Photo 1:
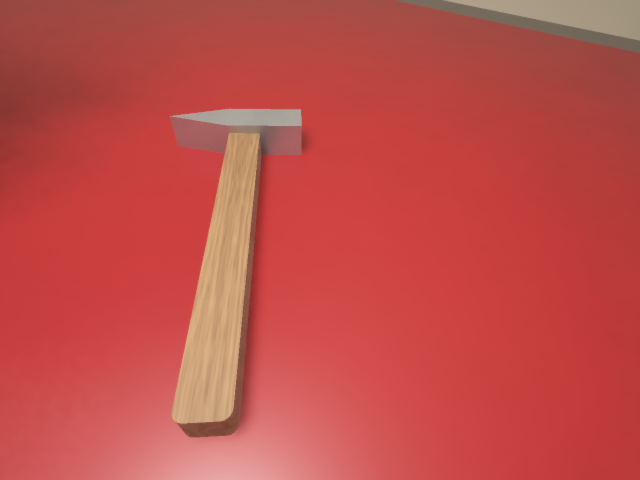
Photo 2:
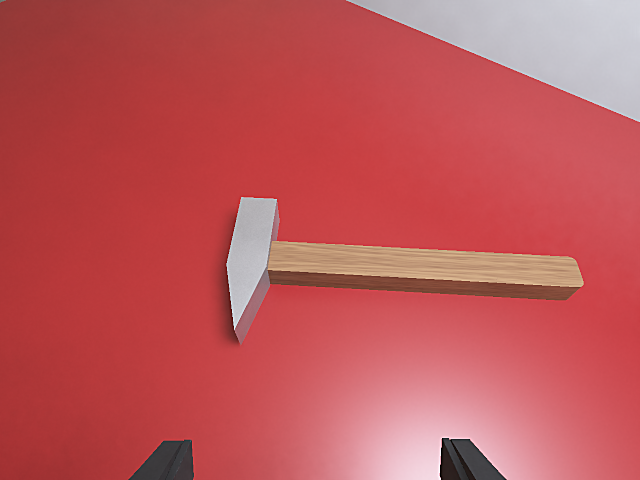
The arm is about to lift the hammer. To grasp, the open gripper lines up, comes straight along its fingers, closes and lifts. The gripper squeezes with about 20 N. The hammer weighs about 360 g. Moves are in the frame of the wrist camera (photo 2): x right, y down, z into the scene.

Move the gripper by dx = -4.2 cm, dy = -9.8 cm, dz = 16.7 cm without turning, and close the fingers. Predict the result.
The fingers miss it, and close on air.

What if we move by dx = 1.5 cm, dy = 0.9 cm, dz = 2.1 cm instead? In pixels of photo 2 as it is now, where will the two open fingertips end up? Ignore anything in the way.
(258, 451) and (467, 450)

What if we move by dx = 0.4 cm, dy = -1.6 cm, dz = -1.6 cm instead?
(189, 424) and (476, 423)
